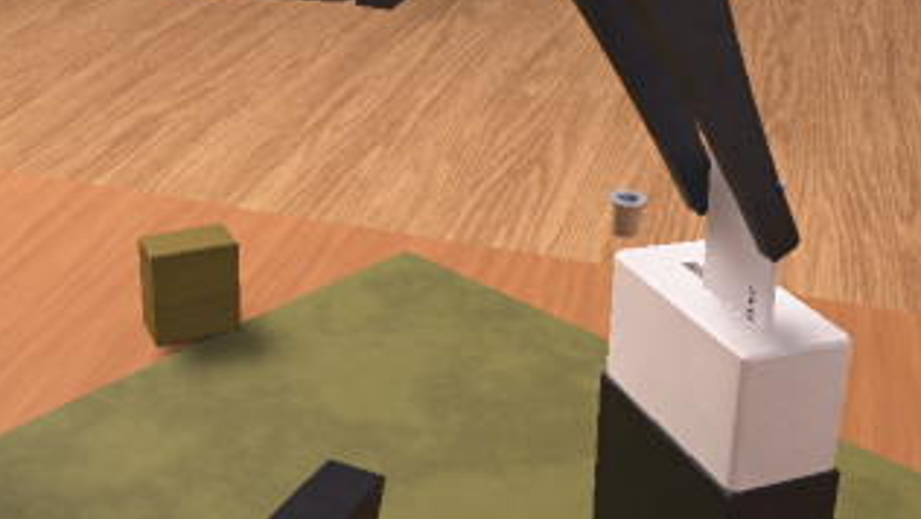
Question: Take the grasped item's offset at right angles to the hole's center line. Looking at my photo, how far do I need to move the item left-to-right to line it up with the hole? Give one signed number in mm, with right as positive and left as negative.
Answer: -5 mm
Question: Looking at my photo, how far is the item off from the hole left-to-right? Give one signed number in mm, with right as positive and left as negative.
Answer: +5 mm
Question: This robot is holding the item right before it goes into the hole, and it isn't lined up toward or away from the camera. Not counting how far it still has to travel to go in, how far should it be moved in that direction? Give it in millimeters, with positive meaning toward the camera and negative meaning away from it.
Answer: -19 mm
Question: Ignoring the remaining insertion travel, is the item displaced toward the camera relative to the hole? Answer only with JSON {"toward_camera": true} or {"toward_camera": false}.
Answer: {"toward_camera": true}
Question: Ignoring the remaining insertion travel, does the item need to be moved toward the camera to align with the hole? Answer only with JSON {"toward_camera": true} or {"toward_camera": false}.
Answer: {"toward_camera": false}
